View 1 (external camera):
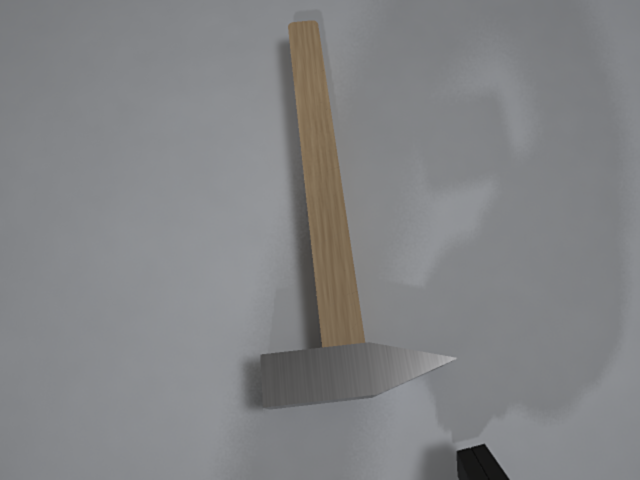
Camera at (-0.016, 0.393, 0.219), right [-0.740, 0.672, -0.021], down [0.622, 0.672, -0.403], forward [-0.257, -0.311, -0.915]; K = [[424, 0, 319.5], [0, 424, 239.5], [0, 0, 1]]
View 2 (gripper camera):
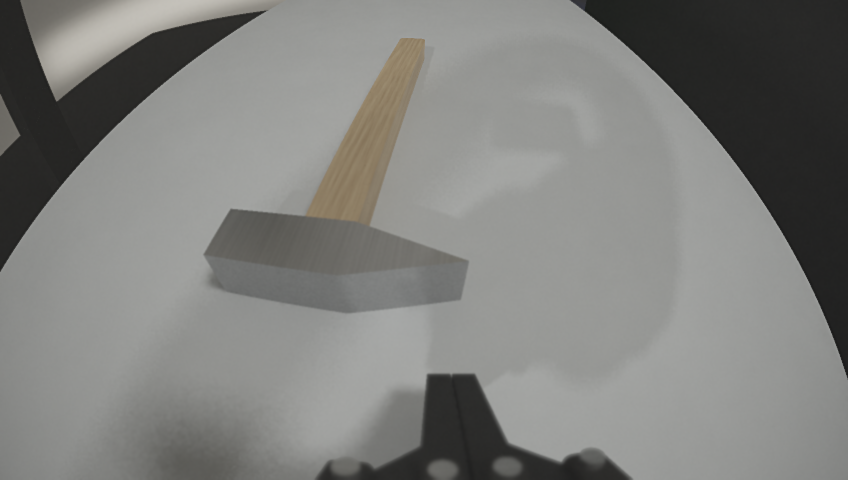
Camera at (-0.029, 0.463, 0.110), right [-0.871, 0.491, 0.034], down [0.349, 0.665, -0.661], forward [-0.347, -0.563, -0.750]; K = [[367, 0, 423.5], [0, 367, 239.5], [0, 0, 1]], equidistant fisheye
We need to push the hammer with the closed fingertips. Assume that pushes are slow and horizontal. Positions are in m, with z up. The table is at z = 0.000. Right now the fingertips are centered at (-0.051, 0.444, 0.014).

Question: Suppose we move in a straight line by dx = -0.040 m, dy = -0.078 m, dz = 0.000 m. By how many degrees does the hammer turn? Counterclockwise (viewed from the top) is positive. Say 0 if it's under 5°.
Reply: 45

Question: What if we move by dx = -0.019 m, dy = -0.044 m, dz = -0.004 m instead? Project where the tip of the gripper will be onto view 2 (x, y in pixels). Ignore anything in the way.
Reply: (428, 265)

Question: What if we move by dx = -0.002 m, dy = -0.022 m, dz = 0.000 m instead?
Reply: (415, 334)
